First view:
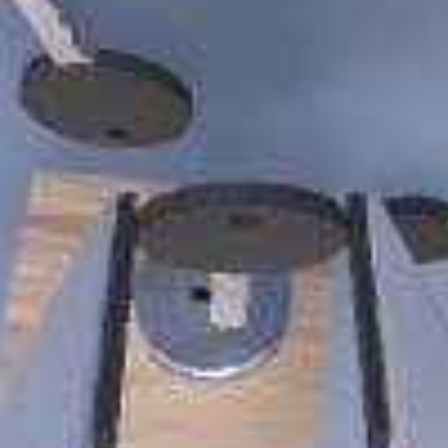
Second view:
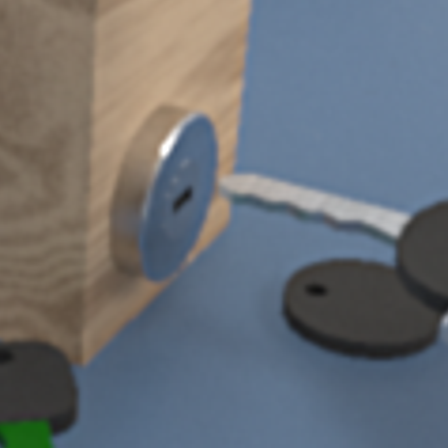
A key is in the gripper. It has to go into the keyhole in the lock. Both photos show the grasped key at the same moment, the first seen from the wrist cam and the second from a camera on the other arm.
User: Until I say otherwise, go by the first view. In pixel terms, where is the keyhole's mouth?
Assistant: (211, 295)

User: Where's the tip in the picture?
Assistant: (231, 320)

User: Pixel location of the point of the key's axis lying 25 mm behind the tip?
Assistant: (237, 269)

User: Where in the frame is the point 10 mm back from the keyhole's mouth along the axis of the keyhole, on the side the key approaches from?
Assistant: (209, 273)

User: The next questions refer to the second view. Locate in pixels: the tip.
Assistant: (221, 185)

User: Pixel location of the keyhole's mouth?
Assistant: (182, 199)

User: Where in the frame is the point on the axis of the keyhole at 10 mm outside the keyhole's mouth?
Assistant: (243, 217)

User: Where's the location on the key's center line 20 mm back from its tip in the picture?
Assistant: (350, 219)

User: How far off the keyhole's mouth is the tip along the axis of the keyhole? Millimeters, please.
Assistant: 7.6 mm

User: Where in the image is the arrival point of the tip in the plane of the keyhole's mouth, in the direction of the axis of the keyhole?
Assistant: (173, 171)

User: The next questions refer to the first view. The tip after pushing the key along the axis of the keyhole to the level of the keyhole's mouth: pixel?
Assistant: (231, 335)

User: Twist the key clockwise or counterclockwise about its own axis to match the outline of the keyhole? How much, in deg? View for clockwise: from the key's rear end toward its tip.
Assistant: 7 degrees clockwise

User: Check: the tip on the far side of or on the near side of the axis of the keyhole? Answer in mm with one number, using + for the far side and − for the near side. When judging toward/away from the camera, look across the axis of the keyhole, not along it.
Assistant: -6.8

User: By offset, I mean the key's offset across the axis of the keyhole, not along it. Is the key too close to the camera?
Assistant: Yes.

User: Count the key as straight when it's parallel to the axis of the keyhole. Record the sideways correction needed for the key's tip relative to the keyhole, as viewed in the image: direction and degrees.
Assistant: Right, 2°

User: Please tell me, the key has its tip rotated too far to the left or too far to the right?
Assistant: Too far to the left.

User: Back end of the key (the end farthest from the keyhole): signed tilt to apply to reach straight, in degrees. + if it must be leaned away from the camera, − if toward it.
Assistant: 3°

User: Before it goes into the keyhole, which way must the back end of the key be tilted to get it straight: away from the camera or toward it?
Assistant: The back end must be tilted 3° away from the camera.
